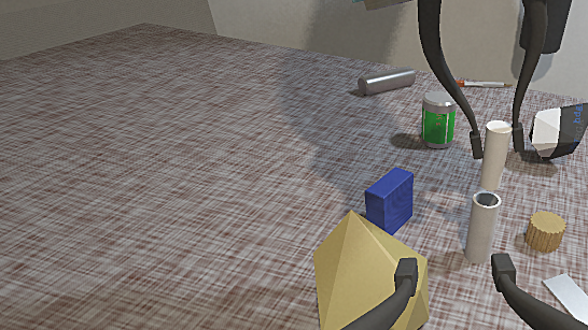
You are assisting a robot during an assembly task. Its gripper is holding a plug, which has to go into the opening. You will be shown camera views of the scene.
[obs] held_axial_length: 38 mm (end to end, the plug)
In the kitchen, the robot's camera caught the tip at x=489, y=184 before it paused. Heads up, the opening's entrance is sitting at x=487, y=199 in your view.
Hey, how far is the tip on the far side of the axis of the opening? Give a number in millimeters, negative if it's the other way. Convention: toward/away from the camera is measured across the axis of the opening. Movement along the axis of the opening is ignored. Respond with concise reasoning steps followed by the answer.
Tip at x=489, y=184, opening at x=487, y=199
Gap along the axis ≈ 11.2 mm
Pushed straight in, it lands at x=487, y=199
Its miss has a component of 0.0 px nearer to the camera
Scale that way ≈ 0.9 px/mm
Offset = 0.0 / 0.9 = 0.0 mm
Answer: 0.0

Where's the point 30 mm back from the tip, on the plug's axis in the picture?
x=497, y=140

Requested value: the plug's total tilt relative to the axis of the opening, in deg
2°
